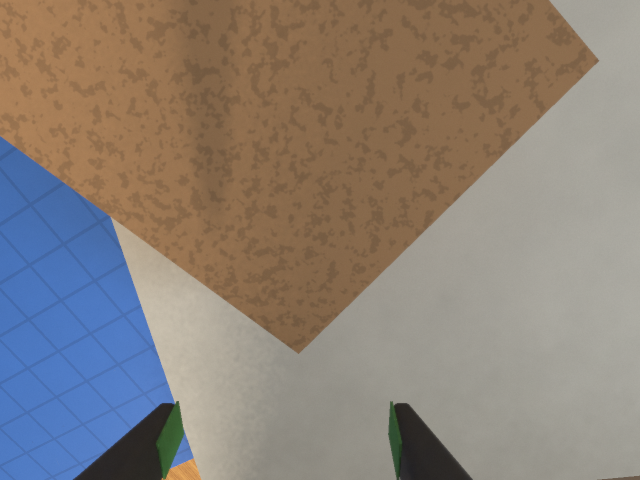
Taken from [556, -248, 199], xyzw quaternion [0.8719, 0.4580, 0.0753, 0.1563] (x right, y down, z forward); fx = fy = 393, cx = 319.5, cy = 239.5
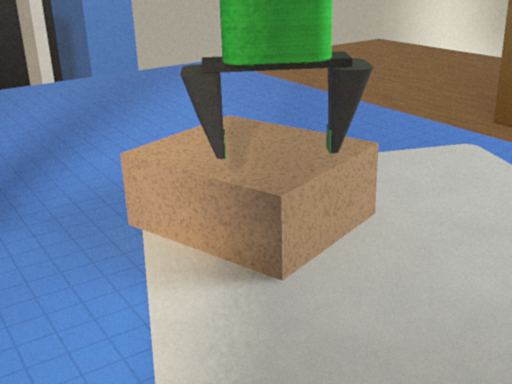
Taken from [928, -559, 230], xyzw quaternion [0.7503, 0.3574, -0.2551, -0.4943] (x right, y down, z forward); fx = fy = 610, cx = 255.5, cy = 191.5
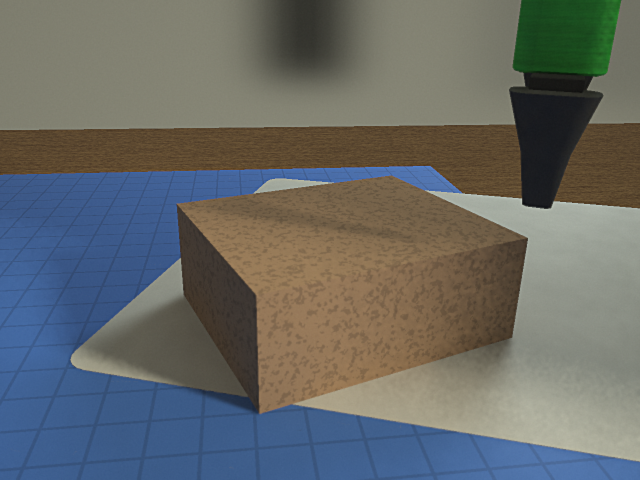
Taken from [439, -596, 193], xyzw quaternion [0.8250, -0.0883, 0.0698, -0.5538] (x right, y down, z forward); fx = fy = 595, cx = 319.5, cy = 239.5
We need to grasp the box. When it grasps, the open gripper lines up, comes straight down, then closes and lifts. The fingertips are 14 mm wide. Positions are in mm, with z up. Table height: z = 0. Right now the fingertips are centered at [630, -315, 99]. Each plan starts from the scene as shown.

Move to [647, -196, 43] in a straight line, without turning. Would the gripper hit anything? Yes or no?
Yes

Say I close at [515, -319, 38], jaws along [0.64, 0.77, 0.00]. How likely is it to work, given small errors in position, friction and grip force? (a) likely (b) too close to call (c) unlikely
c

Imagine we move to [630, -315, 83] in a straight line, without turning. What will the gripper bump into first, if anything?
Nothing

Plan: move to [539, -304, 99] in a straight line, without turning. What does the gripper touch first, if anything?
Nothing

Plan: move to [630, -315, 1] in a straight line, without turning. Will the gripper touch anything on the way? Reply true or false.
true

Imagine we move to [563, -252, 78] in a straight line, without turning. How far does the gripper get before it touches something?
All the way
